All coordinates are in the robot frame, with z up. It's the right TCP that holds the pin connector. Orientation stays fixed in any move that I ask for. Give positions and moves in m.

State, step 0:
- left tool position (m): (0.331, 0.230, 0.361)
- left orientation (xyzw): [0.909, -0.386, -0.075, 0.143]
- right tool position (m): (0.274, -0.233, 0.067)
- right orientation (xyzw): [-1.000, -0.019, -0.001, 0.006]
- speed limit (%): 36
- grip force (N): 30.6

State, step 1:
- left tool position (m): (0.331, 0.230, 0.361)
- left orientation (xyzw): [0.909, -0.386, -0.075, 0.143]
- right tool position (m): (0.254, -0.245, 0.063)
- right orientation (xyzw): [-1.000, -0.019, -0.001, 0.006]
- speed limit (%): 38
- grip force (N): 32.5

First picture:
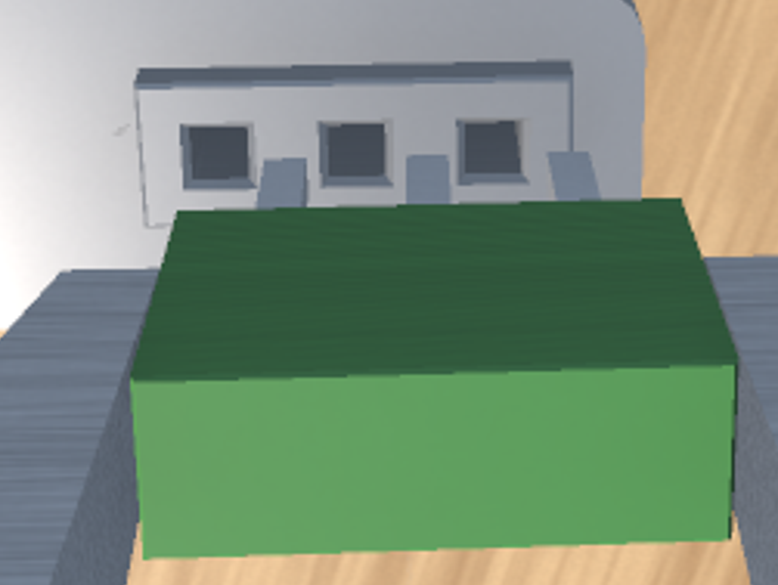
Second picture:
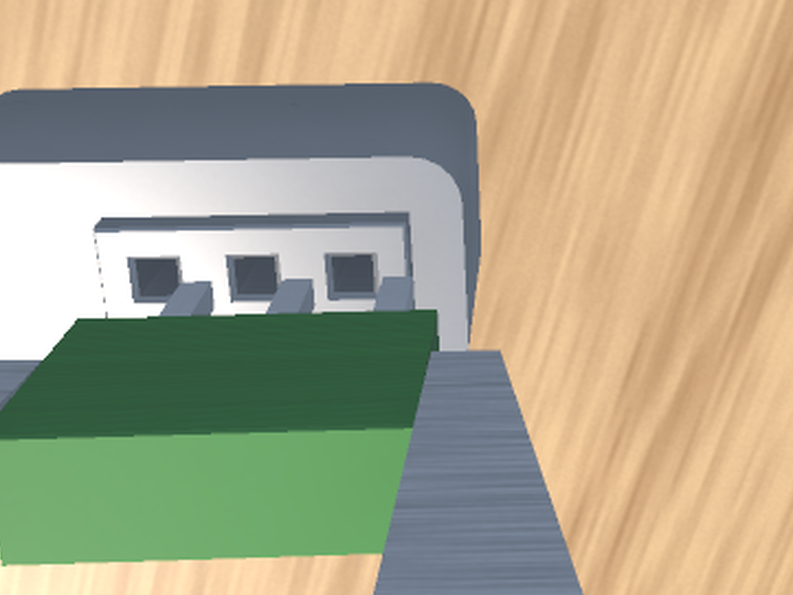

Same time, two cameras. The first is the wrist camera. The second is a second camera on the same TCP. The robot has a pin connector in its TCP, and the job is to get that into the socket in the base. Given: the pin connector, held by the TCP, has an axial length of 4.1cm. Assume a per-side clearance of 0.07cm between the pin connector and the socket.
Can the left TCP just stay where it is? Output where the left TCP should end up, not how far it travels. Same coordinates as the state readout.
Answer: (0.331, 0.230, 0.361)
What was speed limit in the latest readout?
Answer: 38%
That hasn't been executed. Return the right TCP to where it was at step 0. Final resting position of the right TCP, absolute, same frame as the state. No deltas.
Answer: (0.274, -0.233, 0.067)
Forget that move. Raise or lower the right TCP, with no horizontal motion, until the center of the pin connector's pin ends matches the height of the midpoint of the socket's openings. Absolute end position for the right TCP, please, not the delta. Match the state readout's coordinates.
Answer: (0.254, -0.245, 0.059)
